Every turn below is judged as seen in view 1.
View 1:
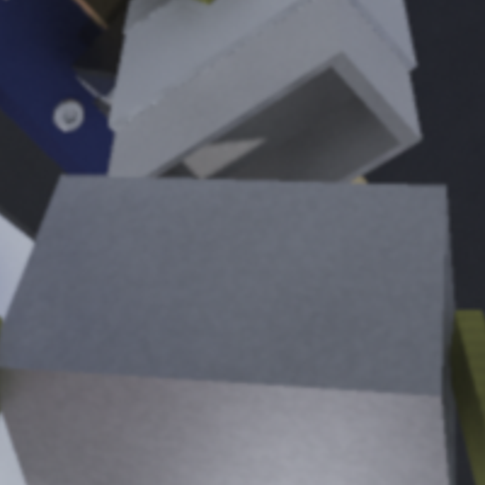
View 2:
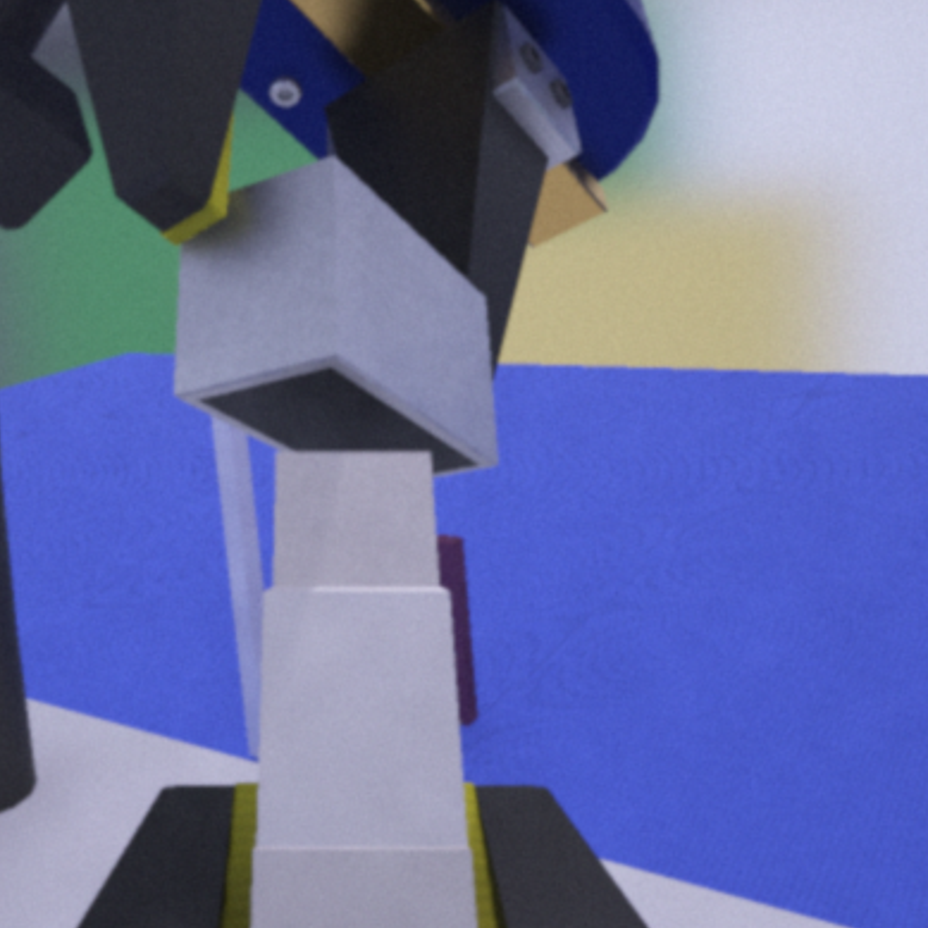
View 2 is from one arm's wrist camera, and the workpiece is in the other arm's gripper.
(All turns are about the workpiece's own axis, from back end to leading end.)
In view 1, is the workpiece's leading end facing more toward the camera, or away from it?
Away
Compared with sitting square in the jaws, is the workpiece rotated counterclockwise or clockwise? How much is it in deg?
9° counterclockwise
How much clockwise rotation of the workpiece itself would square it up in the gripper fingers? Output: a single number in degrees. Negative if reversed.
+9
